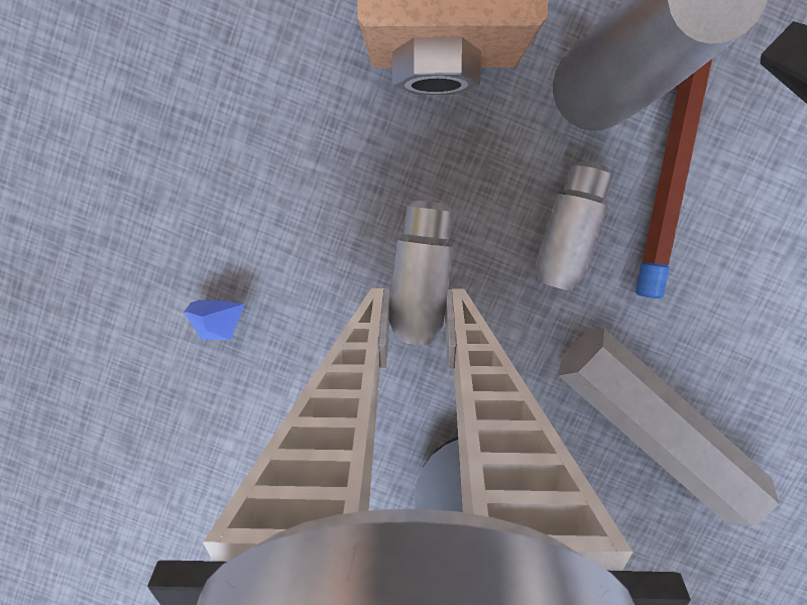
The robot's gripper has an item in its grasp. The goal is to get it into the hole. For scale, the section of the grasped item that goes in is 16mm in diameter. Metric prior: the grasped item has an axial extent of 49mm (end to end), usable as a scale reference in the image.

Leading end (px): [430, 202]
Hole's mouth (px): [436, 85]
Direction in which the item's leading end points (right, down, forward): [0.12, -0.98, -0.14]
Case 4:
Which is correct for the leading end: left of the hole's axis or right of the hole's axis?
Left
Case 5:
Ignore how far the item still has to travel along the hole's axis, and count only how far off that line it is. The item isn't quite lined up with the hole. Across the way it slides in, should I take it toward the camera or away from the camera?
toward
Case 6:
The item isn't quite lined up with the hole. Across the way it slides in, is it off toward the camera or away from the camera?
away
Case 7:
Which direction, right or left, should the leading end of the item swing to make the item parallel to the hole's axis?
Left
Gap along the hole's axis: 38 mm
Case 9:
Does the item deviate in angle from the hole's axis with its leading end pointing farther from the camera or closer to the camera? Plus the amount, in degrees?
Farther, 1 degree
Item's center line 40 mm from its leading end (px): [416, 316]
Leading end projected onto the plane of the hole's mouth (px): [432, 87]
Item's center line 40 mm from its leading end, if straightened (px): [429, 317]
